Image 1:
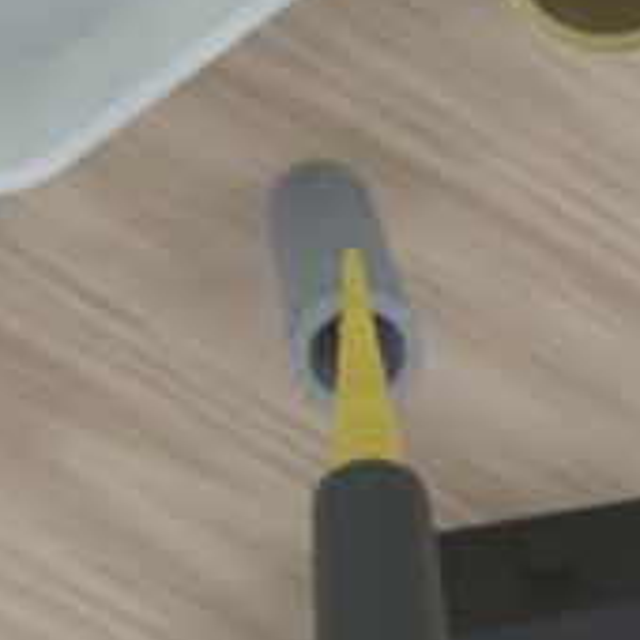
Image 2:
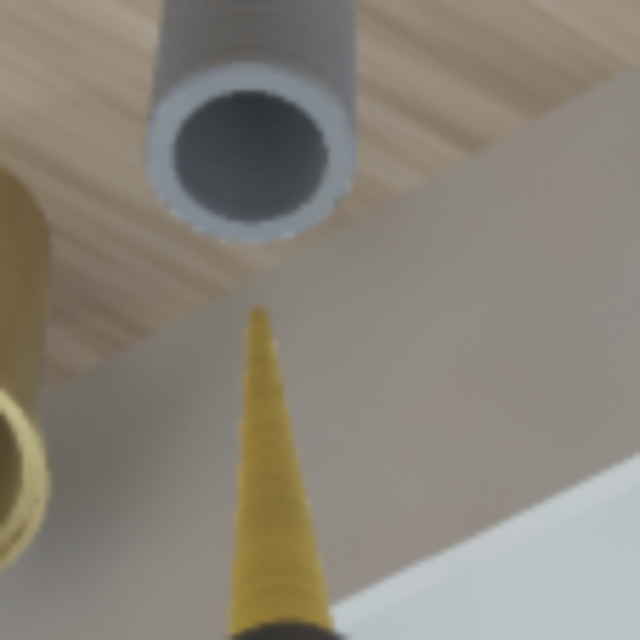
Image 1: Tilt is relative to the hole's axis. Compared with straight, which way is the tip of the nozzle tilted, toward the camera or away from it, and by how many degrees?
Toward the camera, 7°

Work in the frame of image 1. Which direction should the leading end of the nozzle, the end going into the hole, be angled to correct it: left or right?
left

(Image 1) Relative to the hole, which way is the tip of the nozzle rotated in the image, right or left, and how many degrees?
Right, 6 degrees

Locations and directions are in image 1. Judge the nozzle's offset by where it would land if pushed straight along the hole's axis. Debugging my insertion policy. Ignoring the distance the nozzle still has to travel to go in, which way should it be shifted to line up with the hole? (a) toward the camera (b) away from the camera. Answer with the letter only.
b

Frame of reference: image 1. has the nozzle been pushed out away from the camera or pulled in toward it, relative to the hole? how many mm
pulled in toward the camera, 13 mm

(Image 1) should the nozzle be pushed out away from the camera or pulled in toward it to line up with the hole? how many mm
pushed out away from the camera, 13 mm
